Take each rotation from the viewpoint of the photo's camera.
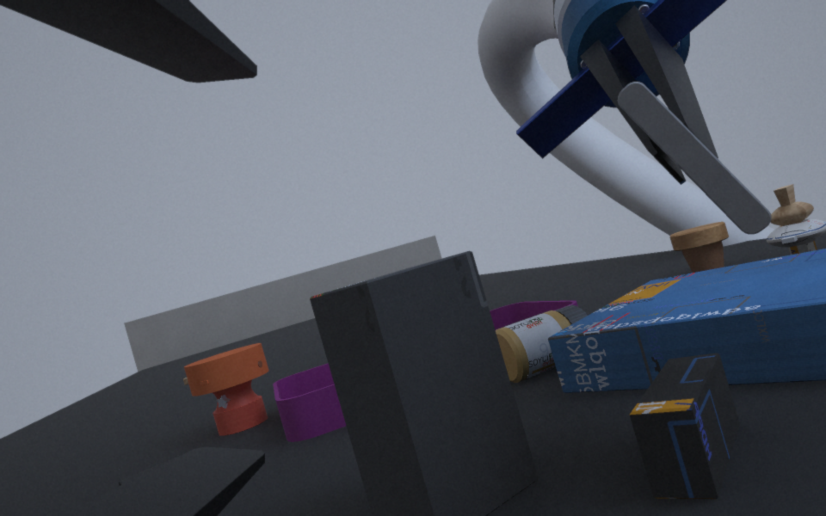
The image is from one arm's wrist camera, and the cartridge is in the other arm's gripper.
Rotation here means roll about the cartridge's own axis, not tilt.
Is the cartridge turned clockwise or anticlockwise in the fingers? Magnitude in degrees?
Anticlockwise, 3°
